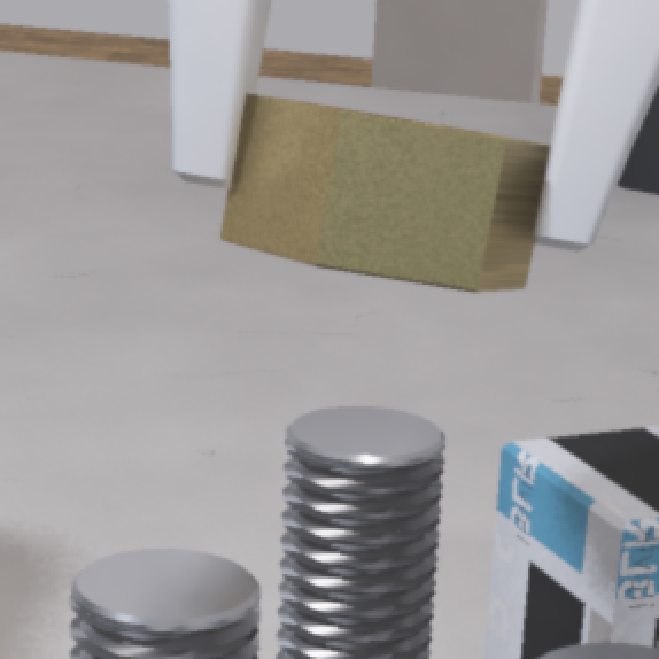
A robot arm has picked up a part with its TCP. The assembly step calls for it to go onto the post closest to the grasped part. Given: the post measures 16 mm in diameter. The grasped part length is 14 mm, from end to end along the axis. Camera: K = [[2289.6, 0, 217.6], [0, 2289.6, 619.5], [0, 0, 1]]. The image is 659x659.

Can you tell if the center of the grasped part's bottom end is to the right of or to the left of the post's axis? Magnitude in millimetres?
0.2 mm left

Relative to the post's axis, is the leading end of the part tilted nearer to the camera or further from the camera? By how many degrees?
11° nearer

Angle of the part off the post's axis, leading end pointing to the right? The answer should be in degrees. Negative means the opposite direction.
-7

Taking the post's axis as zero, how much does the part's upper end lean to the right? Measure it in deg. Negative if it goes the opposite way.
7

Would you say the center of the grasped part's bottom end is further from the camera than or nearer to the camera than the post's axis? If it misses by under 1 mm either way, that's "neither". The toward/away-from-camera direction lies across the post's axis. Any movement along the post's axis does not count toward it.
Further

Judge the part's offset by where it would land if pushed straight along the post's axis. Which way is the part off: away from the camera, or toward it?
away

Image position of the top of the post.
[365, 430]

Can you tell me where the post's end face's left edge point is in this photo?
[290, 426]

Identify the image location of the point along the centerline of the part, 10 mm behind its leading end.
[393, 158]

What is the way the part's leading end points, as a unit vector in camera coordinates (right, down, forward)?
[-0.17, 0.96, 0.23]

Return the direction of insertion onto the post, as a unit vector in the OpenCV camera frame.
[-0.03, 0.91, 0.41]

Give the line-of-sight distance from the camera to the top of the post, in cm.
22.2 cm

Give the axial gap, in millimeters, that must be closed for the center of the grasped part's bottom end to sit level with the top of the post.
15.8 mm

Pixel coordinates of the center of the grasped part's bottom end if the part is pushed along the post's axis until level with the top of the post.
[364, 424]
